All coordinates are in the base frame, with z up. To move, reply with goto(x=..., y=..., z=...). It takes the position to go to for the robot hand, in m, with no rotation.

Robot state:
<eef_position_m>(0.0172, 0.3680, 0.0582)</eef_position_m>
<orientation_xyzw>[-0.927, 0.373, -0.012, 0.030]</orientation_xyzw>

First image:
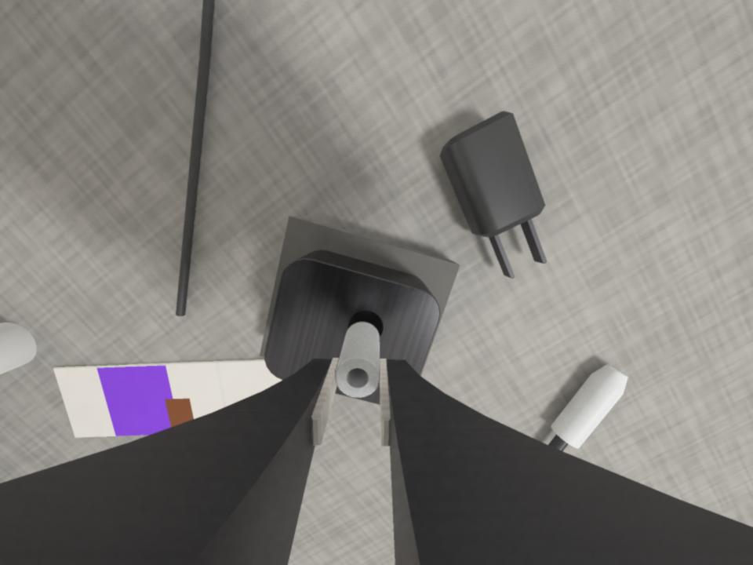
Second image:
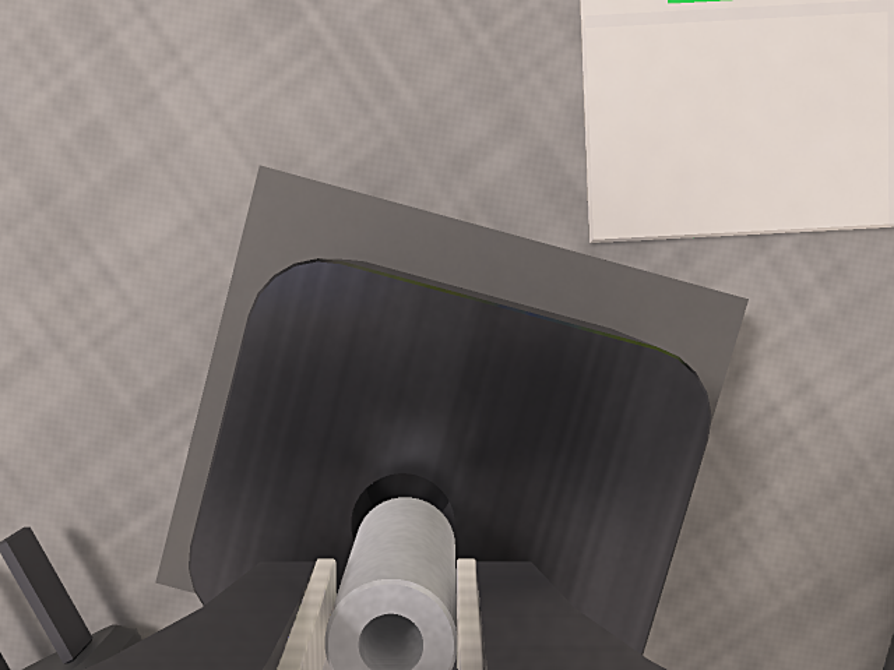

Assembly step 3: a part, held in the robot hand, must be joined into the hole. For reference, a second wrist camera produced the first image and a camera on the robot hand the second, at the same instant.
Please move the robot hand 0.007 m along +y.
goto(x=0.0172, y=0.3750, z=0.0582)
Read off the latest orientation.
[-0.927, 0.373, -0.012, 0.030]
